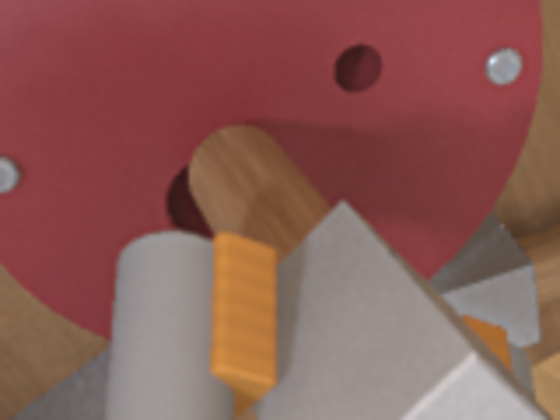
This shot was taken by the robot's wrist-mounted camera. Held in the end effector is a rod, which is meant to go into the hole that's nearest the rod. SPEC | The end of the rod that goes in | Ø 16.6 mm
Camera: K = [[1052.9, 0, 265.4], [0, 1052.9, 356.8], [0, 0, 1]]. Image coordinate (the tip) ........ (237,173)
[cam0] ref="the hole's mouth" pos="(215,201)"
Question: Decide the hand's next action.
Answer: Tilt the rod's rear end 5 degrees left and 5 degrees away from the camera, pivoting on its tip. Move the rod 0.5 cm left and 0.7 cm away from the camera. Then push it straight in.
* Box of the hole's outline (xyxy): [168, 158, 262, 243]
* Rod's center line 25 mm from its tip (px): (278,232)
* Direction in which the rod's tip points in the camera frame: [-0.26, -0.50, 0.83]
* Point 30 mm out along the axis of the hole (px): (250,296)
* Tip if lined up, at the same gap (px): (222,219)
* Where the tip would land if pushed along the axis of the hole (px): (230,156)
